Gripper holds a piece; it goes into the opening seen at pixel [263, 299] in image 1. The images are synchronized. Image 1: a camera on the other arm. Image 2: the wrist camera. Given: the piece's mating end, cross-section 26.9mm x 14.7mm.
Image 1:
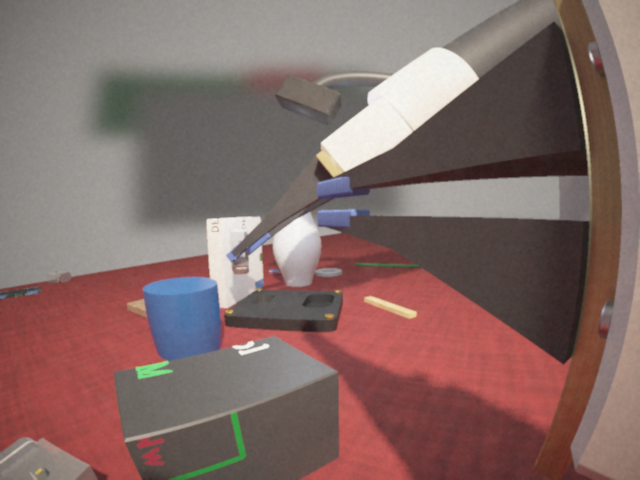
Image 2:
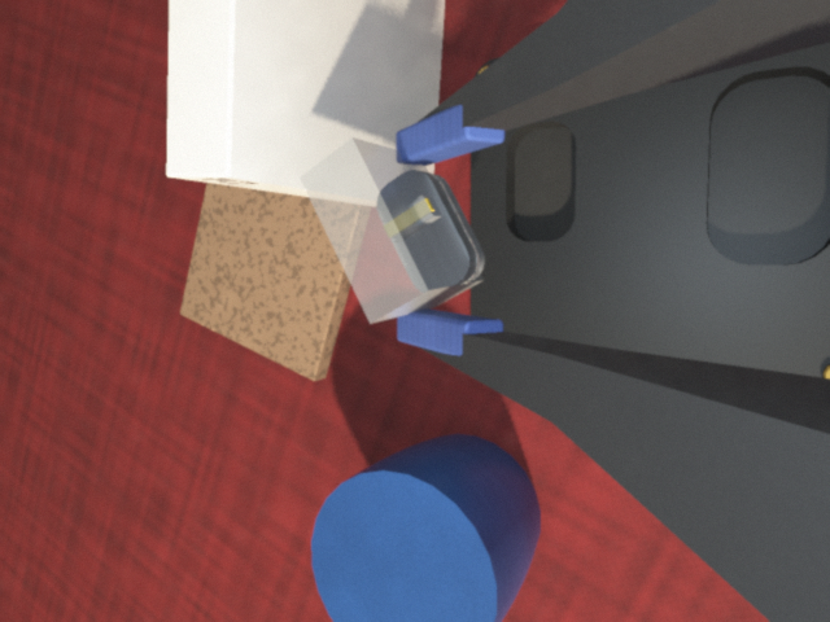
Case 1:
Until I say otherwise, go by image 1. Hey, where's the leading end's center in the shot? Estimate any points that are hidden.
(240,271)

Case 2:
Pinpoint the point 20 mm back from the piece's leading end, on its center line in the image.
(238,248)

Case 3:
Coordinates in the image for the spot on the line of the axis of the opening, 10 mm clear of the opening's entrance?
(262,288)

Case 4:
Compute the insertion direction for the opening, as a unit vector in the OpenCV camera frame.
[0.03, 1.00, 0.09]

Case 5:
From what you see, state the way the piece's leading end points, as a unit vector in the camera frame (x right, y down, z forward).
[0.01, 0.99, 0.12]

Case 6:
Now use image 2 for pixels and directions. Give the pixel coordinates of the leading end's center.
(441,232)

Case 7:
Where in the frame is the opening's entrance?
(539,182)

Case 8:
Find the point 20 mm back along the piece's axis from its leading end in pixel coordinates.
(402,232)

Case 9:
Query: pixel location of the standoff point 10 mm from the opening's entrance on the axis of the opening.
(528,178)

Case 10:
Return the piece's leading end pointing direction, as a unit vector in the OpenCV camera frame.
[0.44, -0.11, 0.89]

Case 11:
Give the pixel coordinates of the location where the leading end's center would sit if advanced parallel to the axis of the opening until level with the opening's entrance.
(485,236)

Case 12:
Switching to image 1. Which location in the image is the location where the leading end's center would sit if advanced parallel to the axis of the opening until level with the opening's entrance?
(242,302)

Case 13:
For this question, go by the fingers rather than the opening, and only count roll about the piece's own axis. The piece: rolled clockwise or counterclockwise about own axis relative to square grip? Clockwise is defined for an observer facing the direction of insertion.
counterclockwise

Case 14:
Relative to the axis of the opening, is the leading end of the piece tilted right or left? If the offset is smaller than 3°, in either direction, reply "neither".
neither

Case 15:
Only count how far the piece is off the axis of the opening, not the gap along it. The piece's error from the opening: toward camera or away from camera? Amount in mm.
Toward camera, 7 mm.

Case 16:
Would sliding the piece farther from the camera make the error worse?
No

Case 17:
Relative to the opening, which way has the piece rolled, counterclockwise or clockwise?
counterclockwise

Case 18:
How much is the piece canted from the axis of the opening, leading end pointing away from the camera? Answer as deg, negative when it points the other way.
+2

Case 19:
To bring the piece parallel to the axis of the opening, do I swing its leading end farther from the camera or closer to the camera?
closer
